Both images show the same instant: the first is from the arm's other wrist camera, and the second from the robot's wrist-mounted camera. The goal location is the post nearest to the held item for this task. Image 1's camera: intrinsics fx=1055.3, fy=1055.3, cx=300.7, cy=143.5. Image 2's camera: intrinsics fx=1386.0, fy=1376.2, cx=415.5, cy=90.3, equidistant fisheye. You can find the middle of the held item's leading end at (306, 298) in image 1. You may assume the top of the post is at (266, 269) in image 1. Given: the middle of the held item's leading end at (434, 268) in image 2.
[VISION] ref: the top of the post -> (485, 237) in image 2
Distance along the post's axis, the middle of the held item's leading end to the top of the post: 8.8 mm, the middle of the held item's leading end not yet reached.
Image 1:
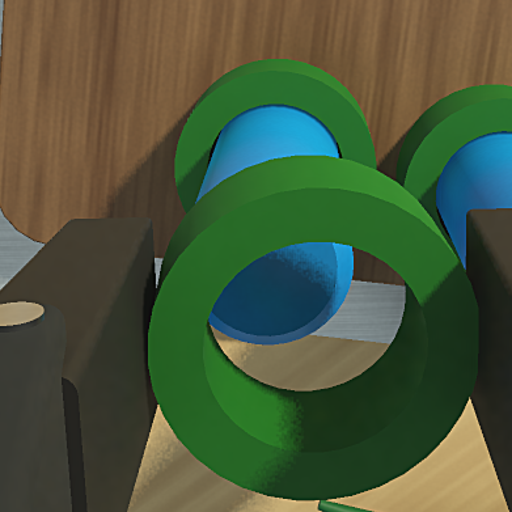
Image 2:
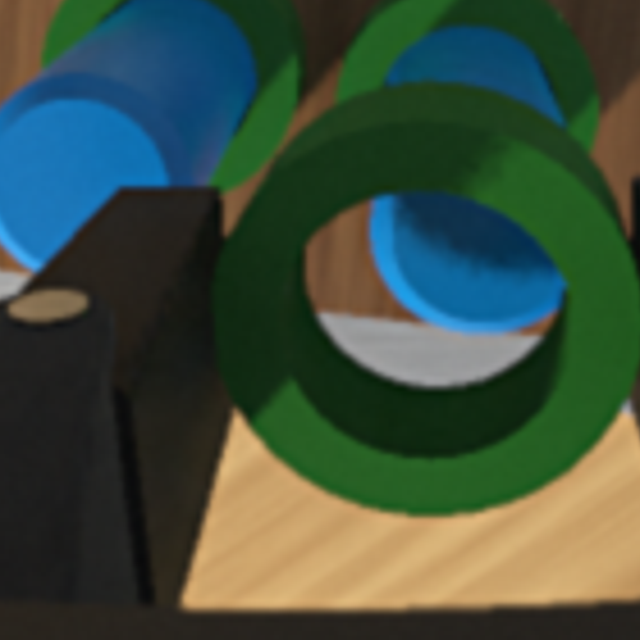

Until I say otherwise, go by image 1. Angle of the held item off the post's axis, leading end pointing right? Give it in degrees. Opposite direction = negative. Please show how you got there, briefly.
Leading end at (306, 298)
10 mm back along its center line: (313, 334)
If it were straight, that would be at (306, 334)
The difference has a component of 6.4 px right
At about 9.86 px/mm, that's 6.4 / 9.86 = 0.6 mm
Its back end leans asin(0.6 / 10) = 3° that way, so its leading end points left
Answer: -3
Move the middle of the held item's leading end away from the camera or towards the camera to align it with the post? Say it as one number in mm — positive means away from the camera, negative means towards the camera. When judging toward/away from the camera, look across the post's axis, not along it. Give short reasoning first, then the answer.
Image 1: leading end at (306, 298), post at (266, 269)
Image 2: leading end at (434, 268), post at (485, 237)
Let g be the gap along the axis, d the offset away from image 1's camera, and s the offset to the right in image 1
s ≈ 4.8 mm
In image 1 it looks 2.8 mm out along the axis: 0.34 g + 0.94 d - 0.05 s = 2.8
In image 2 it looks 1.9 mm out along the axis: 0.33 g - 0.93 d - 0.18 s = 1.9
Solving: g = 8.7 mm, d = 0.1 mm
Answer: -0.1
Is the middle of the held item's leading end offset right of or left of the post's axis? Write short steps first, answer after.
Leading end at (306, 298), post at (266, 269)
Gap along the axis ≈ 8.8 mm
Pushed straight on, it lands at (306, 271)
Its miss has a component of 40.1 px right
Scale that way ≈ 8.43 px/mm
Offset = 40.1 / 8.43 = 4.8 mm
Answer: Right
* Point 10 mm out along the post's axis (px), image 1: (263, 300)
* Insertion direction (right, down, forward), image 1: [0.00, -0.22, 0.98]
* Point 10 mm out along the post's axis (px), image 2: (491, 275)
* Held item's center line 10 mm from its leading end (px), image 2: (428, 312)
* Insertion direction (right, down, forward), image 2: [0.00, -0.22, 0.98]
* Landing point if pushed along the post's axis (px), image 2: (433, 234)
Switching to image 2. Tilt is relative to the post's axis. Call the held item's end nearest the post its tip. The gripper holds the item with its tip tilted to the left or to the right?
The tip is tilted to the right.
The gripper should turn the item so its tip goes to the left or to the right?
So the tip goes to the left.
